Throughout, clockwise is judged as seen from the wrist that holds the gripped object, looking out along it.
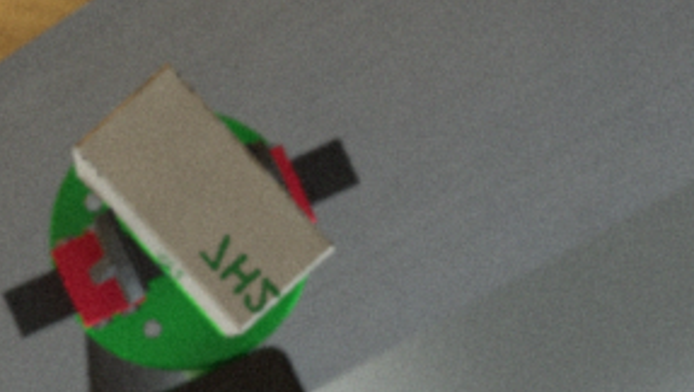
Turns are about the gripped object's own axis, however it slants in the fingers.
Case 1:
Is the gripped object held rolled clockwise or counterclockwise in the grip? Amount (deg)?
clockwise, 17.3°
